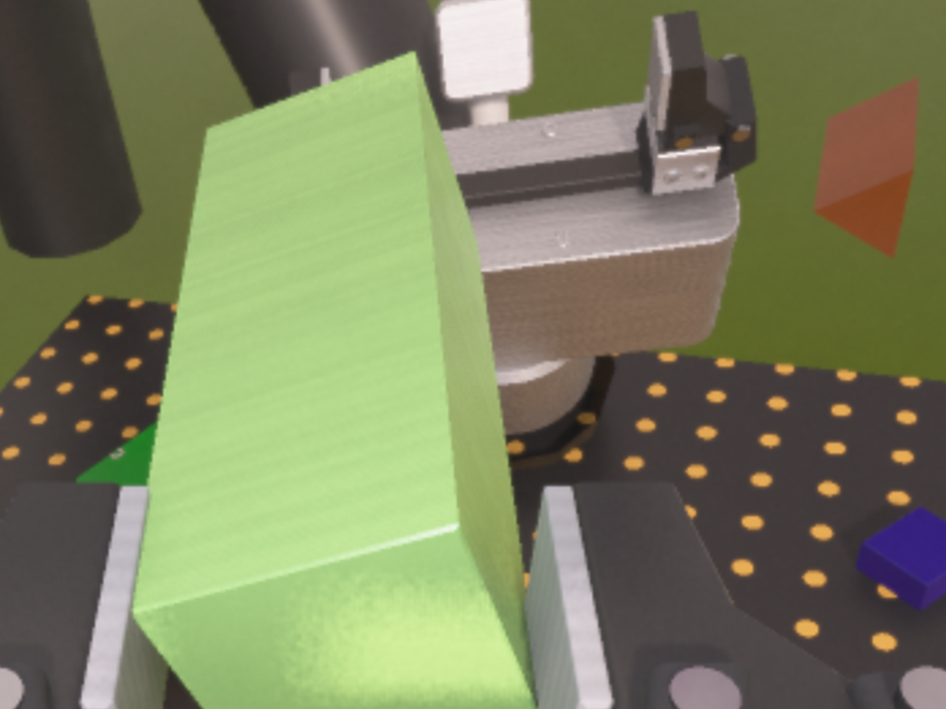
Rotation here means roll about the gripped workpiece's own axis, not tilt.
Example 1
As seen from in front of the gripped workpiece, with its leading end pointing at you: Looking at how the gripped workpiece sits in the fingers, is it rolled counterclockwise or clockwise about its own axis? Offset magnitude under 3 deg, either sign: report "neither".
clockwise
